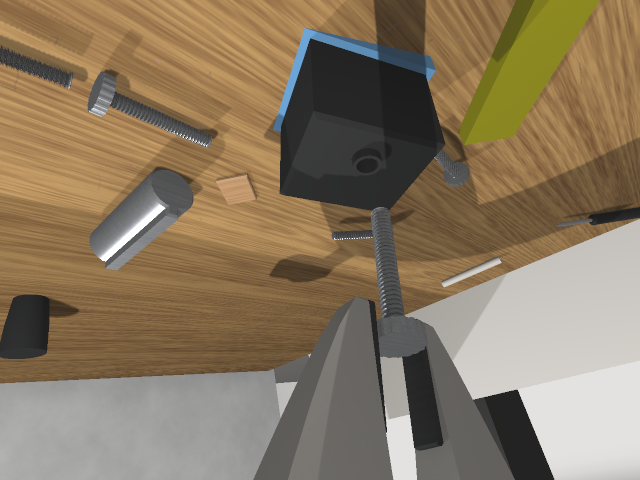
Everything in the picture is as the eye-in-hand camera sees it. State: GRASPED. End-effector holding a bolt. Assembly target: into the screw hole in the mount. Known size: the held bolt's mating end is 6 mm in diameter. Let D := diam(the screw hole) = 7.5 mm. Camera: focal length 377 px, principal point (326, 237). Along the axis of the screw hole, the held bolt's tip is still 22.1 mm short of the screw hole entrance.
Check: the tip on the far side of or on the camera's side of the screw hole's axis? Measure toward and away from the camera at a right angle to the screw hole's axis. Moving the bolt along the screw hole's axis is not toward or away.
camera's side
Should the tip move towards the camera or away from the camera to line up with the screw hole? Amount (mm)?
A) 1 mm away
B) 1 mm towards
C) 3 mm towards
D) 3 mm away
D
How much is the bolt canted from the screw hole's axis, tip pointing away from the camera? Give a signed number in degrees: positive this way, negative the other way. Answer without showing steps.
10
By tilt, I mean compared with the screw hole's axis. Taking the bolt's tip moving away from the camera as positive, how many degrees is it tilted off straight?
10°
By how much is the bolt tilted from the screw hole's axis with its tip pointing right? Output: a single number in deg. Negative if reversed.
1
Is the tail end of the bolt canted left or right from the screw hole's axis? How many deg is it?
left, 1°
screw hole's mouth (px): (367, 165)
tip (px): (380, 213)
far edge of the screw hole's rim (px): (368, 172)
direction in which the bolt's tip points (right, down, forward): [0.00, -0.76, 0.64]
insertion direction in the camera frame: [-0.05, -0.86, 0.51]
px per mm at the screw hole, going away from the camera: 1.9
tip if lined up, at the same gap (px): (374, 219)
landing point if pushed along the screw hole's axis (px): (372, 159)
